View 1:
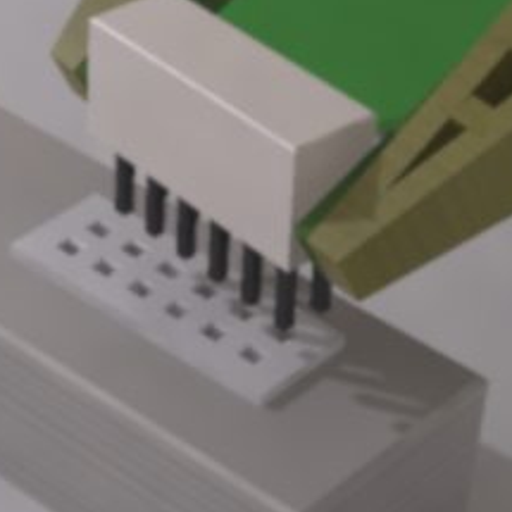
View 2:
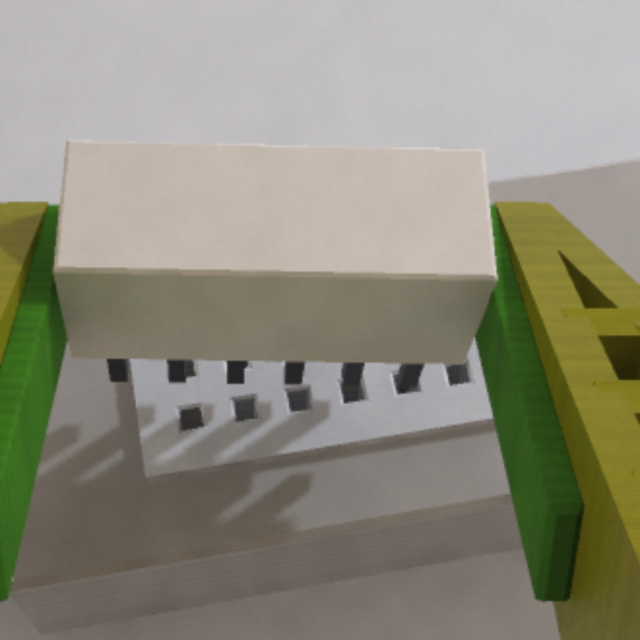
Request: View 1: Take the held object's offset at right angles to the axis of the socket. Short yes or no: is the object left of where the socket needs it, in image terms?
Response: No
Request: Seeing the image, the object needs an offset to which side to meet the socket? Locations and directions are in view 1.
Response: The left
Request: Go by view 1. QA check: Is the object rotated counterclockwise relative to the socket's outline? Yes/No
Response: No
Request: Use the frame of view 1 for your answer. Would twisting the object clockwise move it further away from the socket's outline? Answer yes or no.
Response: Yes
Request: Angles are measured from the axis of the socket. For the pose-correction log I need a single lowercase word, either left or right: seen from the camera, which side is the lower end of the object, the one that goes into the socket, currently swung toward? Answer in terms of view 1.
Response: right
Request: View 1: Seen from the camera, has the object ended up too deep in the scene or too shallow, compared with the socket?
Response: Too shallow
